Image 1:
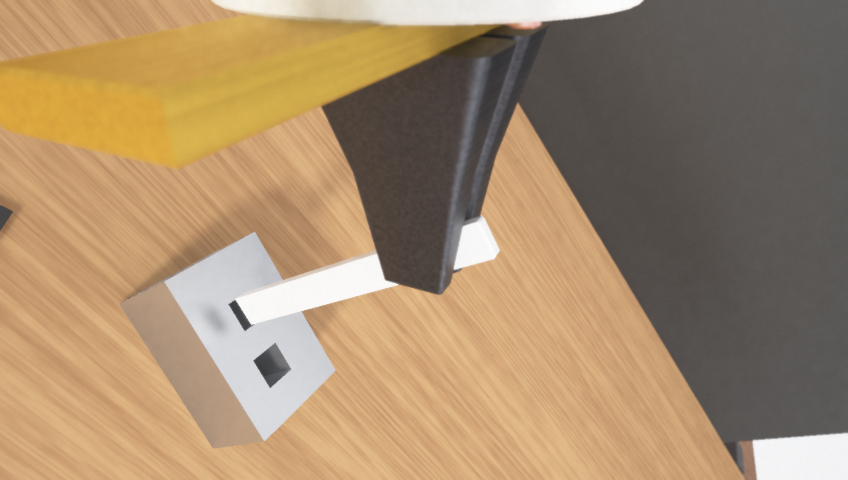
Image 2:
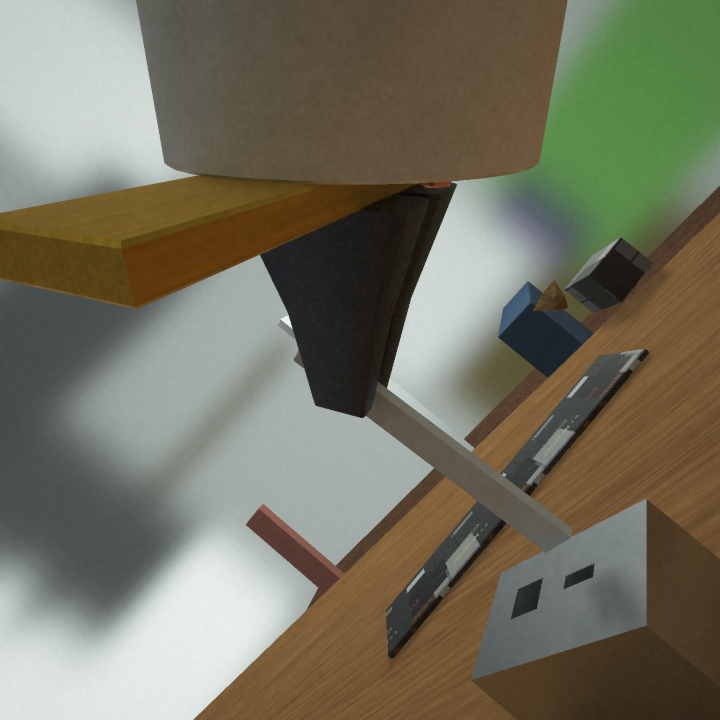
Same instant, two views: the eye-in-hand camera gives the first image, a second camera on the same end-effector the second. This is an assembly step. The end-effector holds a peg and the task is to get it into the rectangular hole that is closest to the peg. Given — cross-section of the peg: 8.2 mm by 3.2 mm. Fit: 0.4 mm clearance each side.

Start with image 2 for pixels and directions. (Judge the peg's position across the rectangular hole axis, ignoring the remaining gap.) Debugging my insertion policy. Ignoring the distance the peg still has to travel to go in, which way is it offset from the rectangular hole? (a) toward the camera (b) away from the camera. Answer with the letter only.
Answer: b
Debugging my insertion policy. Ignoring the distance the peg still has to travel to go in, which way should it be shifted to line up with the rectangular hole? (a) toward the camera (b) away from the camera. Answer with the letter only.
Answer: a
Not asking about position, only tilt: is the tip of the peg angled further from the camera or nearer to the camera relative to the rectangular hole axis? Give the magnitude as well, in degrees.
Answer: Nearer, 1.2°
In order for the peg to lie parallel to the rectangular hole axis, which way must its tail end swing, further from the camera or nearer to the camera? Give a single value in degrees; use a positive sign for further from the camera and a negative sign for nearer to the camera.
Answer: -1.2
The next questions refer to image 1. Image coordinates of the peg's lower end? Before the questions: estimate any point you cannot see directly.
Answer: (246, 308)
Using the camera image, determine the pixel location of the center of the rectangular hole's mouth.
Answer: (242, 314)
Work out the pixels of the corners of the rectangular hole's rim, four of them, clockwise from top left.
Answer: (228, 304), (238, 297), (254, 324), (245, 331)
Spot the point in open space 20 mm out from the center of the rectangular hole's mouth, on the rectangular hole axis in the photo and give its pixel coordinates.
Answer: (286, 298)
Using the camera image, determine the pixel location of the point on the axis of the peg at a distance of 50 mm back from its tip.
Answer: (385, 267)
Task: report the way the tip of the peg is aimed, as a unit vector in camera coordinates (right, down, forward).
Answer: [-0.80, 0.25, 0.55]
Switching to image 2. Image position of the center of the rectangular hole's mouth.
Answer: (578, 576)
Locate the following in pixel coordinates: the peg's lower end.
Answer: (559, 541)
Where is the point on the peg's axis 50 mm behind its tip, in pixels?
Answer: (389, 412)
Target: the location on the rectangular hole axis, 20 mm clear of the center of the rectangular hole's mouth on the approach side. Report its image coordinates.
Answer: (510, 519)
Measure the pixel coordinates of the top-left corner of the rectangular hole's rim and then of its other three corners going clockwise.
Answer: (565, 575), (594, 562), (592, 576), (563, 589)
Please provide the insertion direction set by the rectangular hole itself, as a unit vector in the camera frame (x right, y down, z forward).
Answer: [0.77, 0.64, -0.05]
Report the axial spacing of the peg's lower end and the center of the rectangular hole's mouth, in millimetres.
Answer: 8 mm
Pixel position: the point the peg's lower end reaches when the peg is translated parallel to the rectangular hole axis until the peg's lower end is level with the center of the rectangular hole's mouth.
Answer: (585, 562)
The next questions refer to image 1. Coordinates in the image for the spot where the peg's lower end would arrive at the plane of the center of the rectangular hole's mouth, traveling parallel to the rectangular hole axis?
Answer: (230, 314)
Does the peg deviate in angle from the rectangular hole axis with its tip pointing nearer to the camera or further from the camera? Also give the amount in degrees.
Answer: Nearer, 1.4°
